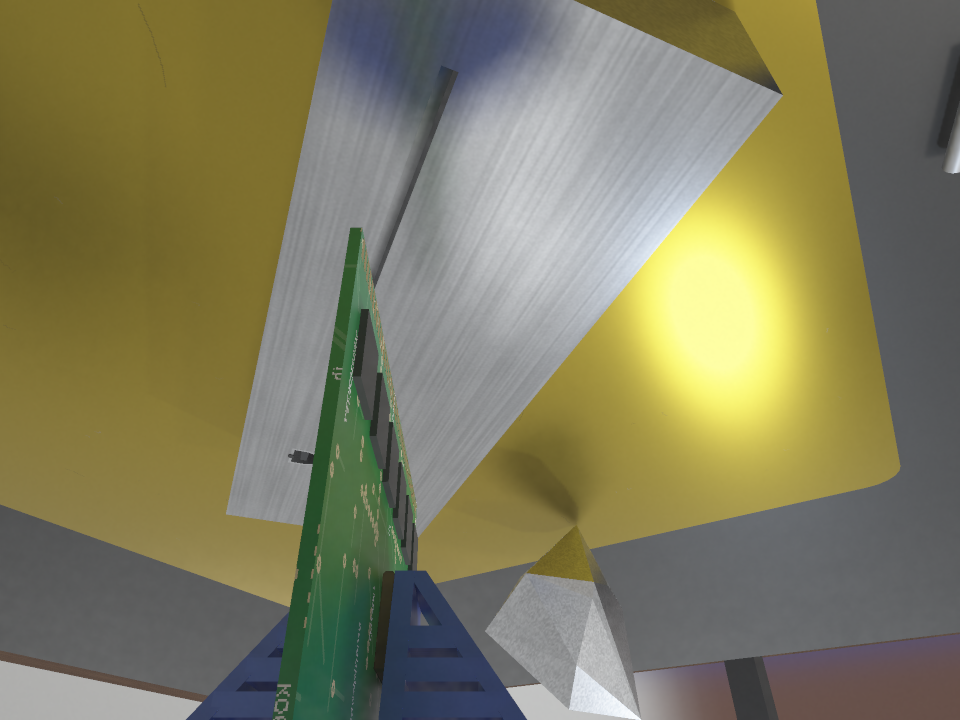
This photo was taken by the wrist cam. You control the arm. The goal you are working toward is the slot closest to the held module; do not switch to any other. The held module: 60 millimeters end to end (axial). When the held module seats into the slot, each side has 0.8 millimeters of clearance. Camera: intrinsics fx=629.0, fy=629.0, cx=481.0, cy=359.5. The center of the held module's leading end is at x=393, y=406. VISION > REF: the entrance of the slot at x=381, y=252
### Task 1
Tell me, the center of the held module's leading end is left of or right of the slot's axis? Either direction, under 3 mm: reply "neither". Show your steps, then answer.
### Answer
Leading end at x=393, y=406, slot at x=381, y=252
Gap along the axis ≈ 38.9 mm
Pushed straight in, it lands at x=407, y=264
Its miss has a component of 26.9 px right
Scale that way ≈ 4.51 px/mm
Offset = 26.9 / 4.51 = 6.0 mm
Answer: right

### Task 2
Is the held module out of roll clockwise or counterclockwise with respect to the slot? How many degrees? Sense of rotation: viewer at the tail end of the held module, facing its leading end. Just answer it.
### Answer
counterclockwise, 22°

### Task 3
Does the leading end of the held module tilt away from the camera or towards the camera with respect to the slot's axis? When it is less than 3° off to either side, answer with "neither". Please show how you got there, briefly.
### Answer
Leading end at x=393, y=406
50 mm back along its center line: x=370, y=707
If it were straight, that would be at x=365, y=705
The difference has a component of 1.1 px away from the camera
At about 1.35 px/mm, that's 1.1 / 1.35 = 0.8 mm
Its tail end leans asin(0.8 / 50) = 1° that way, so its leading end points towards the camera
Answer: neither
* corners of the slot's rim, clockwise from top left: x=439, y=69, x=457, y=76, x=344, y=366, x=333, y=363
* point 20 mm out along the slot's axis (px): x=372, y=319
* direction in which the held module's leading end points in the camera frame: [-0.02, -0.80, 0.60]
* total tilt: 1°
